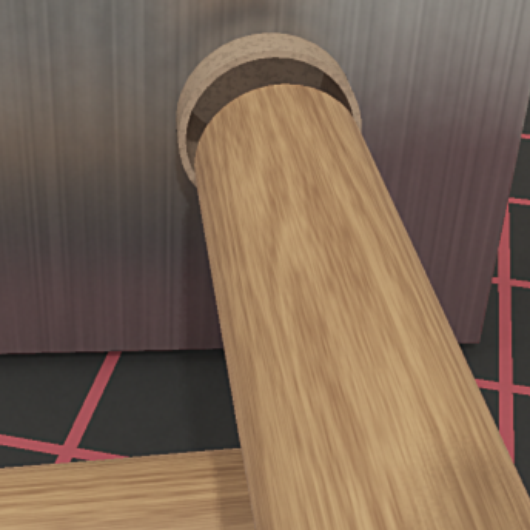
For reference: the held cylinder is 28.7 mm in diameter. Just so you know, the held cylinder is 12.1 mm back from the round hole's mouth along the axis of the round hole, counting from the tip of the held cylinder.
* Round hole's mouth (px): [269, 137]
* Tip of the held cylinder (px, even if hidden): [277, 158]
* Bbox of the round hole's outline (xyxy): [186, 57, 354, 210]
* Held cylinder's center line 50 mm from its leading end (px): [332, 335]
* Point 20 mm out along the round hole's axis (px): [284, 191]
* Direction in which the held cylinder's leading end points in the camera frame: [-0.06, -0.56, 0.82]
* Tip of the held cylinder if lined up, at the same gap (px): [278, 168]
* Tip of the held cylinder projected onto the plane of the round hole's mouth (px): [269, 127]
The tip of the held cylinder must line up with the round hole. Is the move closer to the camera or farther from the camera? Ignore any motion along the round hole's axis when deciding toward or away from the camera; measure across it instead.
Farther
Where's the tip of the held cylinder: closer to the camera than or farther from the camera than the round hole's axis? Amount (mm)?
Closer, 2 mm
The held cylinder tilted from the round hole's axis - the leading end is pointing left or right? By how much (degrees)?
Left, 1°
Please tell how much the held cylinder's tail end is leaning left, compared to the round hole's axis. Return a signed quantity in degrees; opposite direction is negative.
-1
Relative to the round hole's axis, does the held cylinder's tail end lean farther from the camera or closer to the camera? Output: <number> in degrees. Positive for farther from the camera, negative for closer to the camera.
1
